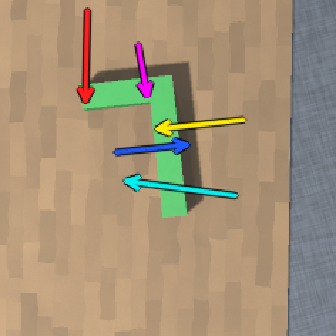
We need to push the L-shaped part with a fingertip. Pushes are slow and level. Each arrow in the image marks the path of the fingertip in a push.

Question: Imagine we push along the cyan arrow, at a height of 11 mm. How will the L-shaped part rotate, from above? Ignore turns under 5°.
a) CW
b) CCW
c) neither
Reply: a

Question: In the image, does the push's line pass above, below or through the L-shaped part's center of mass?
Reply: Below it

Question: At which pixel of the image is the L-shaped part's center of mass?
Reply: (150, 129)

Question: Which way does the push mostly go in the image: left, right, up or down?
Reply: left

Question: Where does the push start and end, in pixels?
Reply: From (235, 195) to (126, 181)
